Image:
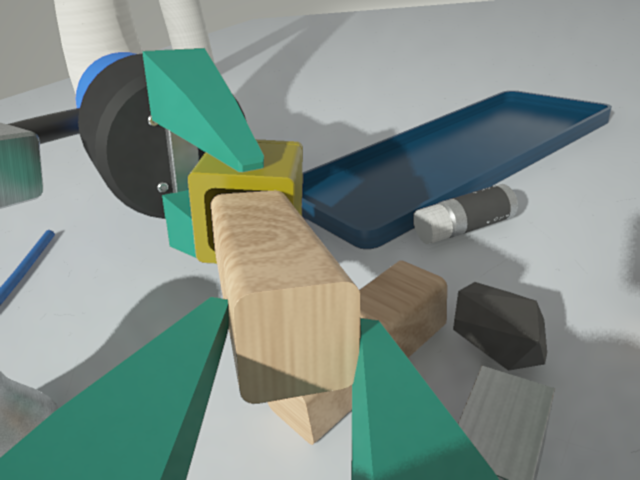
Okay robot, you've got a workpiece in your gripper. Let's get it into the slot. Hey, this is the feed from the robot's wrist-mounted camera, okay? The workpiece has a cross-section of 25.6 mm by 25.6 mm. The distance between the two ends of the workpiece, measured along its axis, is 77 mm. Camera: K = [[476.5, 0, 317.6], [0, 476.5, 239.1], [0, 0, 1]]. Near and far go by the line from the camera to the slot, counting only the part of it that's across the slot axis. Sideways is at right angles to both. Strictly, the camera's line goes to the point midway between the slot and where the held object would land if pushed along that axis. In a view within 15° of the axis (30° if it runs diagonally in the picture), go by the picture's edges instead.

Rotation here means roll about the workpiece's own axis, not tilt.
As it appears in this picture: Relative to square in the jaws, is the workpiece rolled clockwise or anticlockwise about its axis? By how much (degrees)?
9.1° anticlockwise
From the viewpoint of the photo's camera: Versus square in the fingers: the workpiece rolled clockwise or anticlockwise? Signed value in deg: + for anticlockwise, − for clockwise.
+9.1
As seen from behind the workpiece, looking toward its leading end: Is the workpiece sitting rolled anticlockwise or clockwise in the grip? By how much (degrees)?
9.1° anticlockwise
